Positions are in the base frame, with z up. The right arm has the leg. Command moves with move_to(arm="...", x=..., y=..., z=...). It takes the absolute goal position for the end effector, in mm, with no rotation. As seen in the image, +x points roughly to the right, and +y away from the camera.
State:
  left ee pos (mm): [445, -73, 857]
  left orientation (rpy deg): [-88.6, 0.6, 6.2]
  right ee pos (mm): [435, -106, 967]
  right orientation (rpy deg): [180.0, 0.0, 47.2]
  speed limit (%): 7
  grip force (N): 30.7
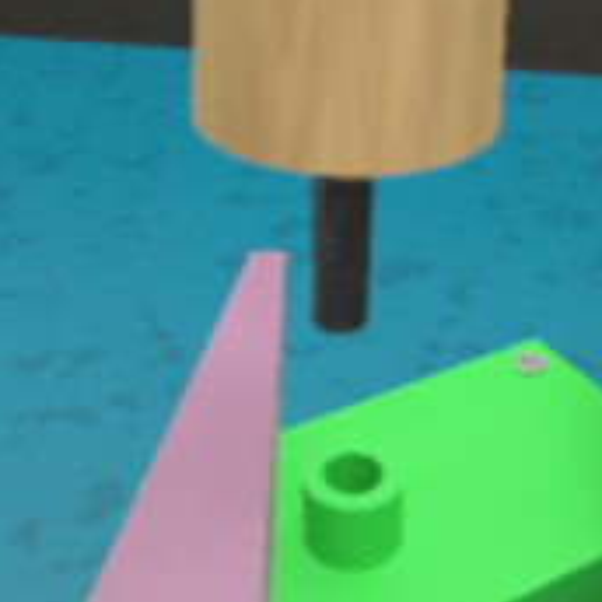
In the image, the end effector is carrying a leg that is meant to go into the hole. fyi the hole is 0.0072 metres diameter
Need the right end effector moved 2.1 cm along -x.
move_to(arm="right", x=414, y=-106, z=967)
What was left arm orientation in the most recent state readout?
[-88.6, 0.6, 6.2]
